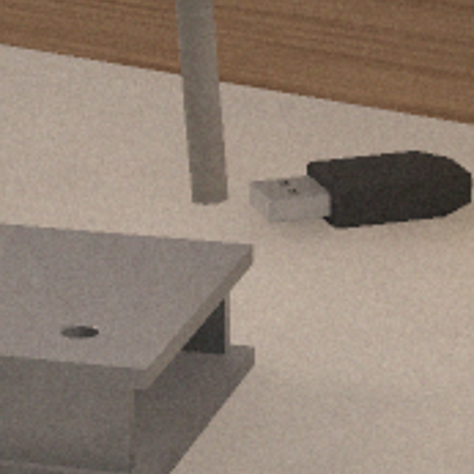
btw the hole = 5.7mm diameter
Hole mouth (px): [80, 331]
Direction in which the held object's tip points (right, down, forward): [0.09, 0.96, 0.28]
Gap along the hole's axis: 27 mm
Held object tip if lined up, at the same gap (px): [75, 158]
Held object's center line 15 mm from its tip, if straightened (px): [209, 97]
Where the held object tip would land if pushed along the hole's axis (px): [212, 379]

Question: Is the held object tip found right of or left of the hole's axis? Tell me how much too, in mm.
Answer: 19 mm right

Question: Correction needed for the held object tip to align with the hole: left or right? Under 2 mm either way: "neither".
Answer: Left

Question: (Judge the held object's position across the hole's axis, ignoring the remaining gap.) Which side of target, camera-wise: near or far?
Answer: Near.

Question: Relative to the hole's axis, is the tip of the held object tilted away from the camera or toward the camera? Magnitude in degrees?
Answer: 2.6 deg toward
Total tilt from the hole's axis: 4.7 deg
